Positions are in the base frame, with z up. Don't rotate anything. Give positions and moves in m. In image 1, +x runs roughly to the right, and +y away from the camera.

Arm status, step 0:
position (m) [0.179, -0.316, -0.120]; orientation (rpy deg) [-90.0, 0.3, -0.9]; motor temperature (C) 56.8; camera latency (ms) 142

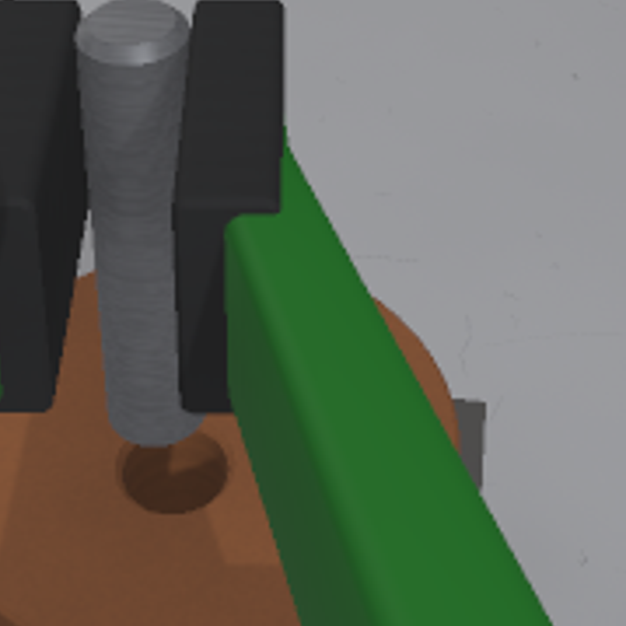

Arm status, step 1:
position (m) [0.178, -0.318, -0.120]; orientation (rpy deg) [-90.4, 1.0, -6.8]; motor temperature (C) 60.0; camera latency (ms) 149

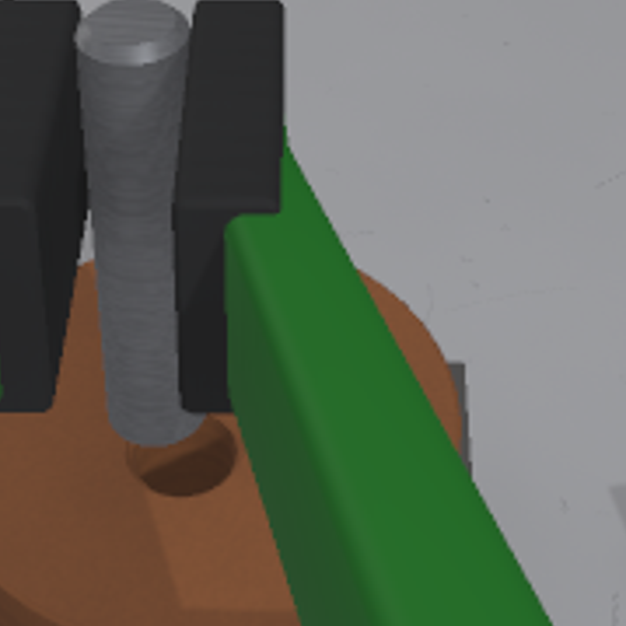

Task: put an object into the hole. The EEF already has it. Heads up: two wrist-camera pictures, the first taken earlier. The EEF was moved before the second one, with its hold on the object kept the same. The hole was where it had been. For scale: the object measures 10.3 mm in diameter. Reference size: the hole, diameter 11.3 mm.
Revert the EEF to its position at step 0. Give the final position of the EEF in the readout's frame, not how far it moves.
[0.179, -0.316, -0.120]
